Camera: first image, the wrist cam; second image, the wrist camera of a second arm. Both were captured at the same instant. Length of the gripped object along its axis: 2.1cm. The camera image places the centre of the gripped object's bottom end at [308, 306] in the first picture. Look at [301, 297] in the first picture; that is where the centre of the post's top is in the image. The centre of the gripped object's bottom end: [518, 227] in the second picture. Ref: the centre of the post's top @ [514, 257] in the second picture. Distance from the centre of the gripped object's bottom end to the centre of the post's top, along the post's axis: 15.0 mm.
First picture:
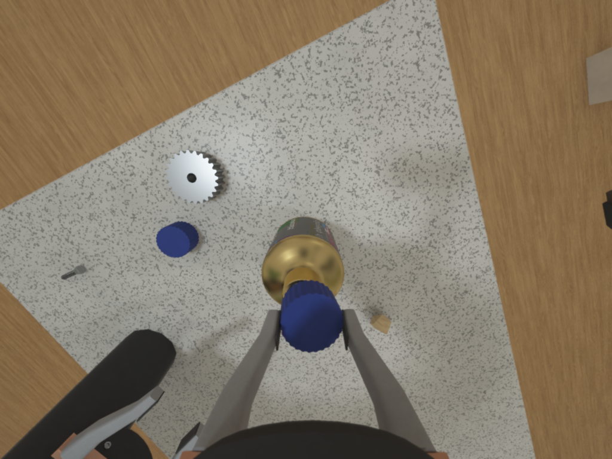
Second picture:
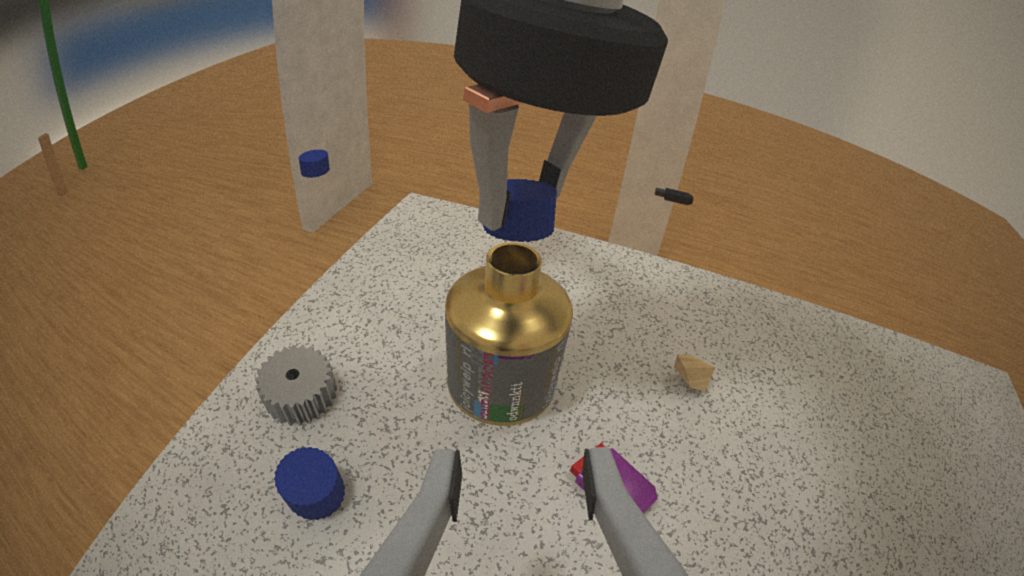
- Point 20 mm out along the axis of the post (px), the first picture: [301, 315]
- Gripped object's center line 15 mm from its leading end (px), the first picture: [311, 318]
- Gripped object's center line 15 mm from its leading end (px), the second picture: [519, 199]
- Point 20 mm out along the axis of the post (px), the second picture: [517, 225]
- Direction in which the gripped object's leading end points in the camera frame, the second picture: [-0.04, 0.87, 0.50]
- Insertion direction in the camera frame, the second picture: [-0.08, 0.76, 0.64]
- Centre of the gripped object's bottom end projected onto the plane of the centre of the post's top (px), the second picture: [516, 251]
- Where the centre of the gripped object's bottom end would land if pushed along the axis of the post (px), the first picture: [308, 293]
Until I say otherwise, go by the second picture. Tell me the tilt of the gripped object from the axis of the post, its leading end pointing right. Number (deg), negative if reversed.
3
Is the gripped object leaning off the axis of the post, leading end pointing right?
Yes
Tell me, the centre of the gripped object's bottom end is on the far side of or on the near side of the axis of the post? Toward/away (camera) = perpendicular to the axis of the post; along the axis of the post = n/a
Far side
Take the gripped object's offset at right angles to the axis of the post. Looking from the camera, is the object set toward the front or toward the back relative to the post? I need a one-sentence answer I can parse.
It is set toward the back.
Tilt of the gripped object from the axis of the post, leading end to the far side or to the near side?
Near side
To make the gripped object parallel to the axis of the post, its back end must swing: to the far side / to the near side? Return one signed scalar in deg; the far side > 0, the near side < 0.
-10
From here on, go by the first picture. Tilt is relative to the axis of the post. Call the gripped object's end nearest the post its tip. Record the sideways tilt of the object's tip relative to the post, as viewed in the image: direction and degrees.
Left, 6°
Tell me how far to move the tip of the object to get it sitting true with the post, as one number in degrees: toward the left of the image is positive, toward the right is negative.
-6°
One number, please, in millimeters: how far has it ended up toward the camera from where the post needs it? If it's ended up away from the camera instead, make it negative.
+3.3 mm
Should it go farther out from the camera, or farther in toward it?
Farther out from the camera, 3.3 mm.
